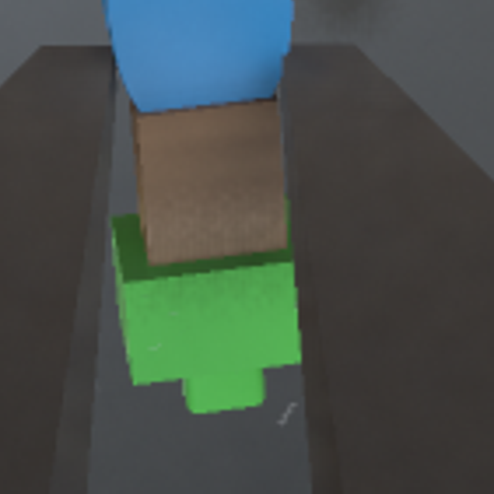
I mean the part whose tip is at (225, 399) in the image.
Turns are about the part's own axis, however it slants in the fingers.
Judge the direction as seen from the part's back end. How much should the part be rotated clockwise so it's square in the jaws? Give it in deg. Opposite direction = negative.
+8
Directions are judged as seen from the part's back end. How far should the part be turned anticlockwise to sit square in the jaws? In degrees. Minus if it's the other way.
-8
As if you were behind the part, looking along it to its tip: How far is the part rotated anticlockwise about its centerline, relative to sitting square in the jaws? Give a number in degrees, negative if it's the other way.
+8
